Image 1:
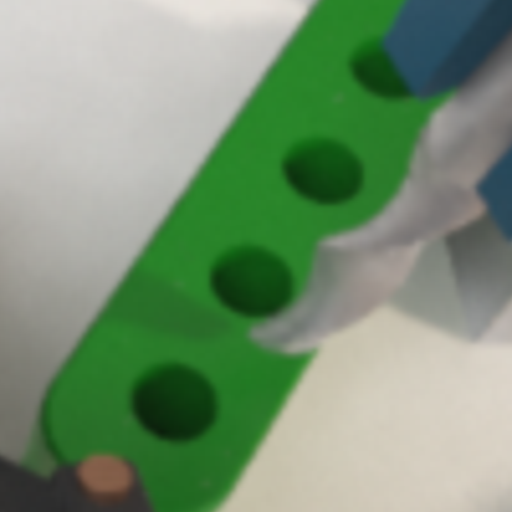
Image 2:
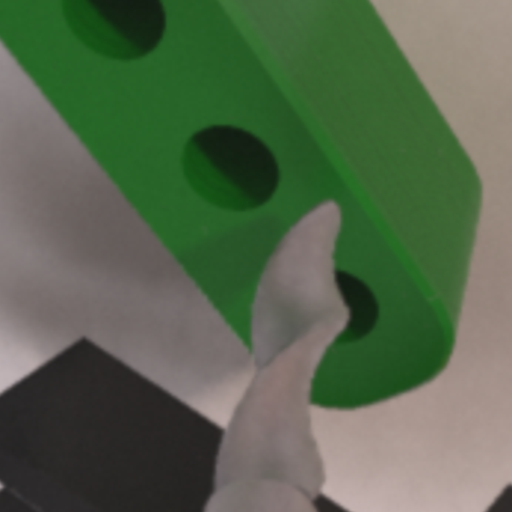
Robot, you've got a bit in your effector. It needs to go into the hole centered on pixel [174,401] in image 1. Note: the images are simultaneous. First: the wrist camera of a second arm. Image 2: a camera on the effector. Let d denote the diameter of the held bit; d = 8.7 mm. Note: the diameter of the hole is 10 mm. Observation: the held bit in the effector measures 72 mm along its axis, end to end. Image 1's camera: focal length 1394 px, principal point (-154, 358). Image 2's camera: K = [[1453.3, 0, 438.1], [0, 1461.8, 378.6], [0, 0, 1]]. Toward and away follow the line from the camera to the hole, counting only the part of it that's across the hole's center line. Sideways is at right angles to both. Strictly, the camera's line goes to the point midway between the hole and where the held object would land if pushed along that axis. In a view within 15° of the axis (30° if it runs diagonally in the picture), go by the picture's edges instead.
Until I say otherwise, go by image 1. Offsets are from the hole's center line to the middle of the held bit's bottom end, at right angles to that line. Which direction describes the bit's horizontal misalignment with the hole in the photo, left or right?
Right
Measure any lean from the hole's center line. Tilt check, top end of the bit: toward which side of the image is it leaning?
Right
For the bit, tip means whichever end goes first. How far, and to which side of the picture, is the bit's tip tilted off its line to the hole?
6.3° to the left
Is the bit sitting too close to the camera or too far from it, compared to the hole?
Too far
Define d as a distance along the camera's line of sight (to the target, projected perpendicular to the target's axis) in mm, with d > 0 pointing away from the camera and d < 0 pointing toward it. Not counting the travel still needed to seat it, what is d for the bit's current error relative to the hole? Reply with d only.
11.0
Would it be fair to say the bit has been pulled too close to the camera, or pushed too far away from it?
pushed
